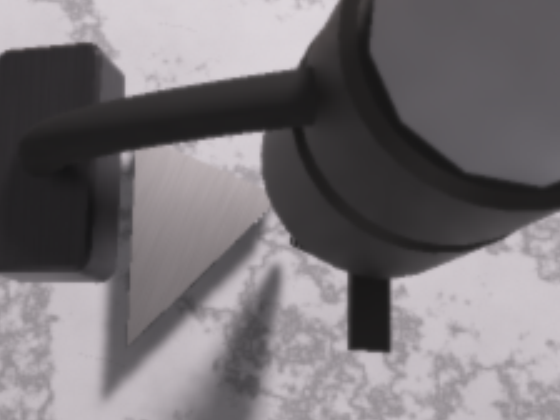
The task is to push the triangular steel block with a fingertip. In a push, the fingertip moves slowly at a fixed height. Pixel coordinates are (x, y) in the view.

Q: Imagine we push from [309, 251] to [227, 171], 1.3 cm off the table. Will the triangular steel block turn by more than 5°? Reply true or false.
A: true
